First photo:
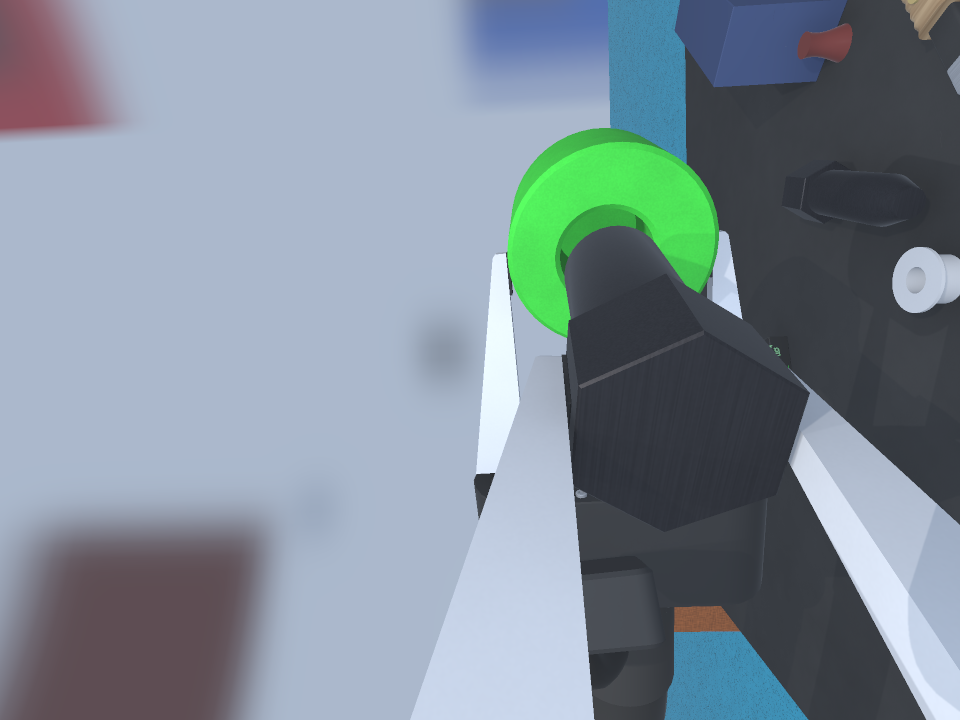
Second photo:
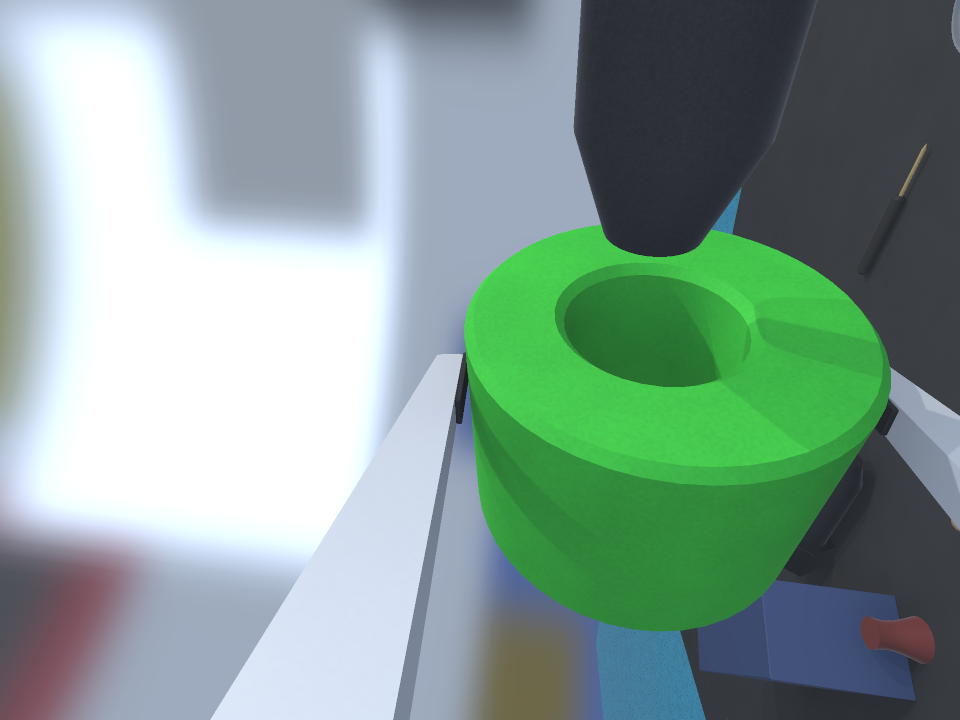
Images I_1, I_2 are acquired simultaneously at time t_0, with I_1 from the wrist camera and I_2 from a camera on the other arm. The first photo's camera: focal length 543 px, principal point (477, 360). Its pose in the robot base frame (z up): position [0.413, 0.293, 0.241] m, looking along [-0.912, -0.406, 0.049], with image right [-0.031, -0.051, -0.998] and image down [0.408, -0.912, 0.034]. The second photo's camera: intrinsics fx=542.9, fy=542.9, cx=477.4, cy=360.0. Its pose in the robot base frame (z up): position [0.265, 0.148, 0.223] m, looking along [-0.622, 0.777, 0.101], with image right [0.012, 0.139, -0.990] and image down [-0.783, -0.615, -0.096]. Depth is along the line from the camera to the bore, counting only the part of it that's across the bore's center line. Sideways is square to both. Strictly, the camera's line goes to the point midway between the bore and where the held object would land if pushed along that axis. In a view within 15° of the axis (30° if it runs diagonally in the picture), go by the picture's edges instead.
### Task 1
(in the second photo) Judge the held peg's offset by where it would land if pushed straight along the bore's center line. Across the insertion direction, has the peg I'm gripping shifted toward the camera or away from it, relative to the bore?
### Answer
It has shifted away from the camera.

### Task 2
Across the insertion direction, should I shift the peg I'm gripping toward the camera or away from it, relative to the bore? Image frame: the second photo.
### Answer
I should shift it toward the camera.
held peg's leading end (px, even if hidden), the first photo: (606, 256)
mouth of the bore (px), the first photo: (607, 257)
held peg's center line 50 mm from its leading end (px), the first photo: (628, 311)
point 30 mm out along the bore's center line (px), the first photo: (618, 284)
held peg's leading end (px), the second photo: (652, 231)
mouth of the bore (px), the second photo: (656, 316)
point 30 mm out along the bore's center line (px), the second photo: (686, 168)
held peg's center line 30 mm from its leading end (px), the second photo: (684, 51)
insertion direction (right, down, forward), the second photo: [0.05, 0.74, 0.67]
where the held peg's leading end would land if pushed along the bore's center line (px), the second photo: (640, 300)
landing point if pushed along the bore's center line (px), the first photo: (601, 244)
